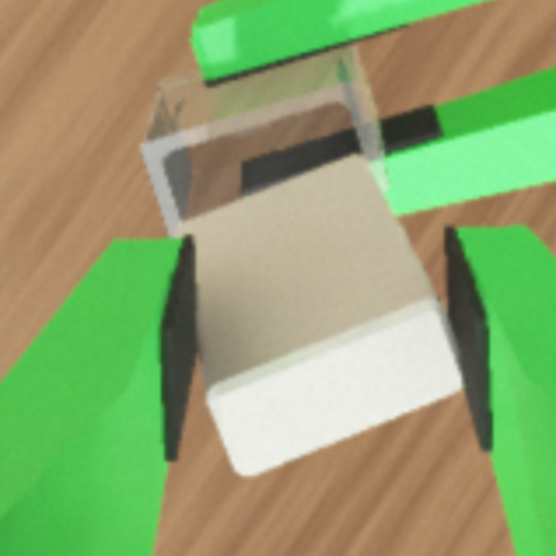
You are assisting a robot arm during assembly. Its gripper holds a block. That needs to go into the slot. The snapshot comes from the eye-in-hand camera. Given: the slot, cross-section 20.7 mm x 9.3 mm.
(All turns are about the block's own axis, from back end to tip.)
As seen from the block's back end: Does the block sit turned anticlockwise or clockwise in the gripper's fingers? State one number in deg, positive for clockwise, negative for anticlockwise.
-17

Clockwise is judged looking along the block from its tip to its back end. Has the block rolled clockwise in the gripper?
Yes

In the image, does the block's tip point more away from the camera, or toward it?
Away

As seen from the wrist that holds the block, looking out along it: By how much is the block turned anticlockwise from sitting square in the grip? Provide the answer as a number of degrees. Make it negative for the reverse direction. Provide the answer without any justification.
17
